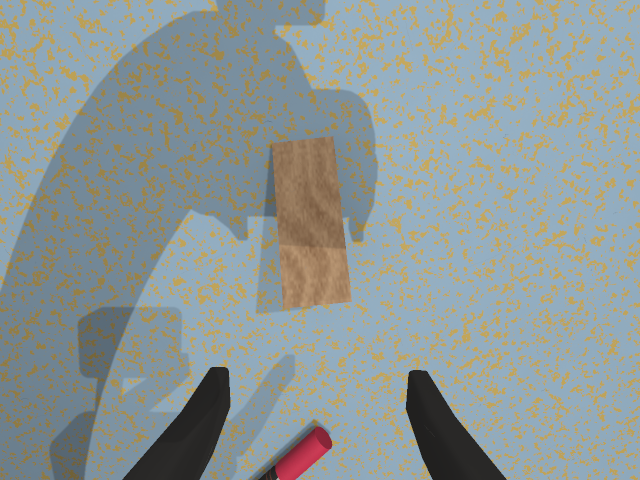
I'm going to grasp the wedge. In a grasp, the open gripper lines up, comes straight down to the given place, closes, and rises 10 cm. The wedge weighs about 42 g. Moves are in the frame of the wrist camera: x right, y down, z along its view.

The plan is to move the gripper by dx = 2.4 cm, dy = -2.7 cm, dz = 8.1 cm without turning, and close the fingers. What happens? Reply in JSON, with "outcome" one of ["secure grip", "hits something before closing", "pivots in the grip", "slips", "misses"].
{"outcome": "hits something before closing"}

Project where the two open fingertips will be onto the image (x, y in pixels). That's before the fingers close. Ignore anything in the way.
(308, 280) and (415, 282)

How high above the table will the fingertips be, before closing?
2.3 cm

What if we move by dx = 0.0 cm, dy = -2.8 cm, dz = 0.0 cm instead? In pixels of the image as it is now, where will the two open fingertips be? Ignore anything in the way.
(229, 305) and (407, 308)

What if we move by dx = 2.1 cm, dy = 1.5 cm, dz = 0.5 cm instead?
(294, 425) and (464, 428)

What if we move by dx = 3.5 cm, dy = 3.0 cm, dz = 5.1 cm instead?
(329, 408) and (454, 410)

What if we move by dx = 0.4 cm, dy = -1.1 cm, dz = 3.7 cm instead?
(258, 328) and (395, 330)

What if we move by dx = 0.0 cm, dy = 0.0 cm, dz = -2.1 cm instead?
(211, 418) and (424, 421)

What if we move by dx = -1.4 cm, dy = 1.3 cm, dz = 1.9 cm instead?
(205, 401) and (359, 403)
